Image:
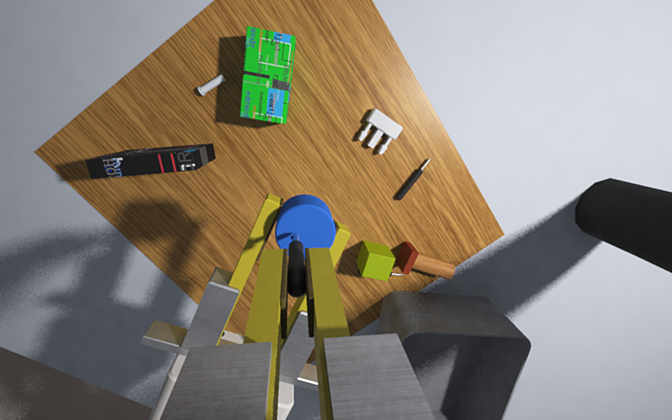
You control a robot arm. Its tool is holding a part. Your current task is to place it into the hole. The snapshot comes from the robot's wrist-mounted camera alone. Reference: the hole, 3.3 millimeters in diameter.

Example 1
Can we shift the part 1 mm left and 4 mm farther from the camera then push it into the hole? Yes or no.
Yes. It's already straight, so go ahead.
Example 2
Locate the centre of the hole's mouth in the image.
(293, 238)
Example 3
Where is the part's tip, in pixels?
(295, 232)
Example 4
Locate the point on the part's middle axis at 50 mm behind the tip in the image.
(296, 282)
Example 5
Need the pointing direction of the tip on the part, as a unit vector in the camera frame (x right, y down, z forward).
[-0.13, -0.33, 0.94]
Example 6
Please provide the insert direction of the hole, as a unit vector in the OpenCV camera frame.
[-0.13, -0.33, 0.94]
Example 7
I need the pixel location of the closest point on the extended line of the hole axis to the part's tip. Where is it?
(293, 239)
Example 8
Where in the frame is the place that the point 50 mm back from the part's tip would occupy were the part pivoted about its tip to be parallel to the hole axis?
(296, 282)
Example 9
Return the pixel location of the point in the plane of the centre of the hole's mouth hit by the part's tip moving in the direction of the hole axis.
(295, 231)
